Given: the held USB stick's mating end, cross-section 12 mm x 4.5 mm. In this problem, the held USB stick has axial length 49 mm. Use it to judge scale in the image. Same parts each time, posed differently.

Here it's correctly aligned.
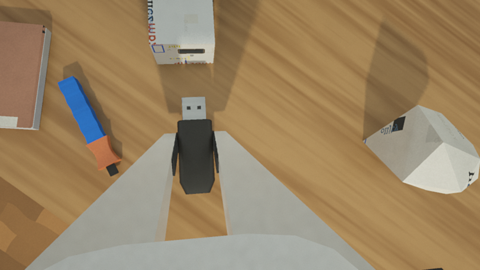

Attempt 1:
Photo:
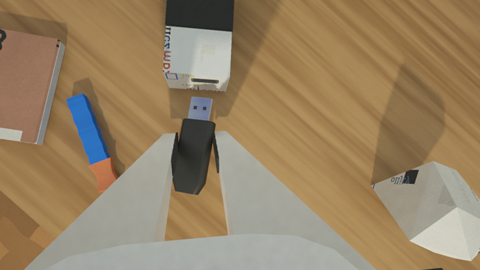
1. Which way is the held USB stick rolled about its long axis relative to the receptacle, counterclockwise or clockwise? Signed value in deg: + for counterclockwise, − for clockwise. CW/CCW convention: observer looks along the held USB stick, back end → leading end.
23
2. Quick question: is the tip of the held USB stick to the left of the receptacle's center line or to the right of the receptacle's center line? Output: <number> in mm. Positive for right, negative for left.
-0.3
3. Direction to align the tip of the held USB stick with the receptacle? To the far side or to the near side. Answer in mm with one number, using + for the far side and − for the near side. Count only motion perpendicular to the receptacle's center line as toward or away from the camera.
-2.4
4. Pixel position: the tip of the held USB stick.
(203, 98)

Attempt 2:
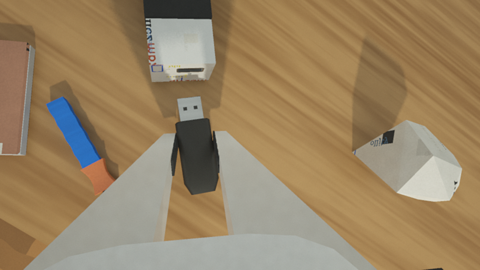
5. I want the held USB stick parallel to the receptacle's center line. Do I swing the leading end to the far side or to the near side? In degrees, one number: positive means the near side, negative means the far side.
0
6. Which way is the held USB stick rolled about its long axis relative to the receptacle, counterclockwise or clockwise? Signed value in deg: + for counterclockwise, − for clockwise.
4
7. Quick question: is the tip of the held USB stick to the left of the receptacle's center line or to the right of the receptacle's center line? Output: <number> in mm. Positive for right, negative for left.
-2.2
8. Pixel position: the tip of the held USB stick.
(188, 98)

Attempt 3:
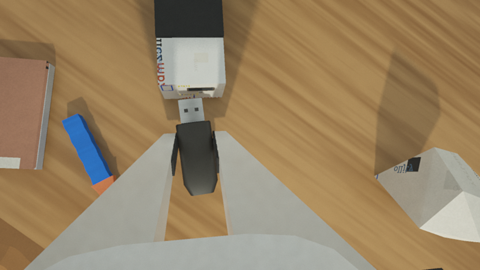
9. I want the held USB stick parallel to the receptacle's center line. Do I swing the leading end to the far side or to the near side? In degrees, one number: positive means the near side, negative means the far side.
-10
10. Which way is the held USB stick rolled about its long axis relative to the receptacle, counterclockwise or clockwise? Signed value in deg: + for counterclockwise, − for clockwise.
1
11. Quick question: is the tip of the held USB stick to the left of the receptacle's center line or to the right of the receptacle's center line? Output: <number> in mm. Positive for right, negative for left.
-5.8
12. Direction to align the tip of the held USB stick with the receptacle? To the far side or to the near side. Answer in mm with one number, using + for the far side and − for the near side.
0.3
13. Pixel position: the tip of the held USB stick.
(189, 99)
